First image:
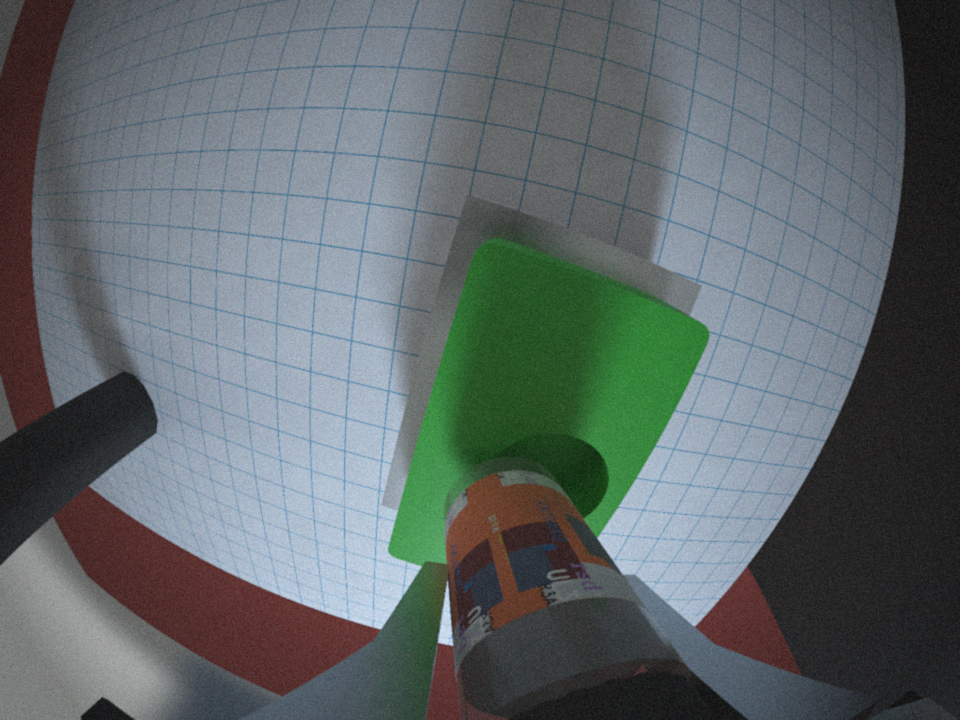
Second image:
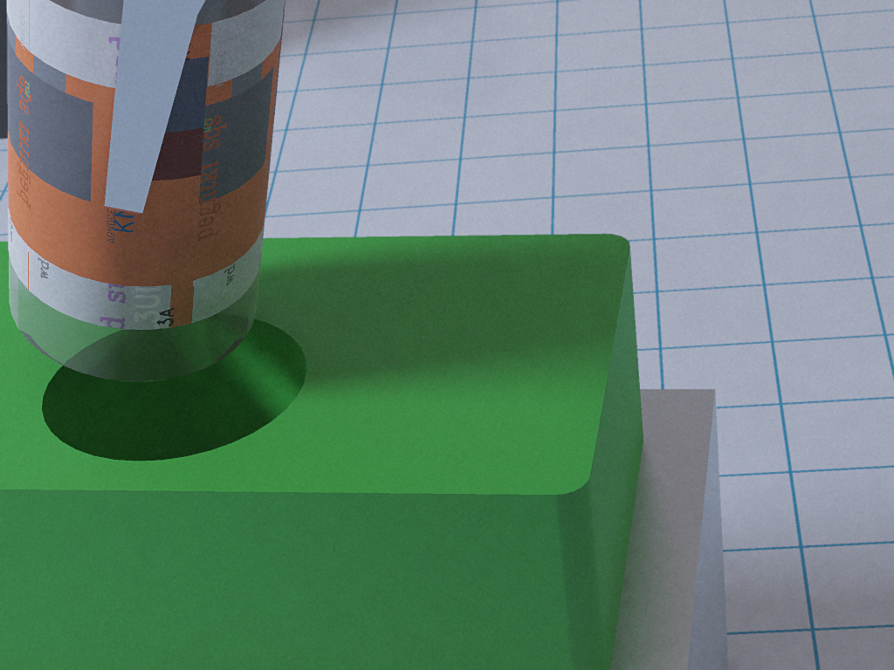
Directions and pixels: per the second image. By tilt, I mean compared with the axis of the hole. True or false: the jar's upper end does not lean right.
false
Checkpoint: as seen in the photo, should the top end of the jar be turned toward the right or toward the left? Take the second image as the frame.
left
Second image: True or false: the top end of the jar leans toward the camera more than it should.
True
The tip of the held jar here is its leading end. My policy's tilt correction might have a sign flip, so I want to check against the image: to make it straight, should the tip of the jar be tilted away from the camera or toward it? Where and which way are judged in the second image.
The tip should be tilted toward the camera.
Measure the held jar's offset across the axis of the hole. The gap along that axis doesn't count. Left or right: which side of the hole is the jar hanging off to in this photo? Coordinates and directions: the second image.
left
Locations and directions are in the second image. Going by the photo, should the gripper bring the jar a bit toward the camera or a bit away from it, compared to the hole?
A bit toward the camera, 15.6 mm.
